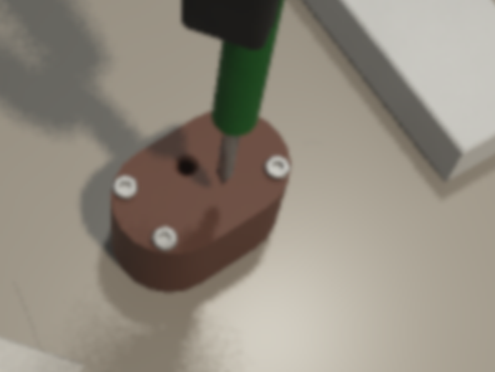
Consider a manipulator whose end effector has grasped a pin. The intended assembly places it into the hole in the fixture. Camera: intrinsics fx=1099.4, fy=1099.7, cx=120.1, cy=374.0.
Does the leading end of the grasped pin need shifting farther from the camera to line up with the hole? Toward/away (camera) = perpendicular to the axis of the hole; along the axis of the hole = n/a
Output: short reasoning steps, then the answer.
Bottom at (222, 183), hole at (186, 165)
Gap along the axis ≈ 5.9 mm
Pushed straight in, it lands at (219, 197)
Its miss has a component of 27.3 px closer to the camera
Scale that way ≈ 4.48 px/mm
Offset = 27.3 / 4.48 = 6.1 mm
So: yes
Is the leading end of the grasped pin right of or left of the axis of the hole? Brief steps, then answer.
Bottom at (222, 183), hole at (186, 165)
Gap along the axis ≈ 5.9 mm
Pushed straight in, it lands at (219, 197)
Its miss has a component of 37.6 px right
Scale that way ≈ 5.03 px/mm
Offset = 37.6 / 5.03 = 7.5 mm
So: right
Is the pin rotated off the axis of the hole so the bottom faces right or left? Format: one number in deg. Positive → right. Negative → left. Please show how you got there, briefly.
Bottom at (222, 183)
30 mm back along its center line: (238, 97)
If it were straight, that would be at (238, 97)
The difference has a component of 0.0 px right
At about 6.0 px/mm, that's 0.0 / 6.0 = 0.0 mm
Its top leans asin(0.0 / 30) = 0° that way
So: 0
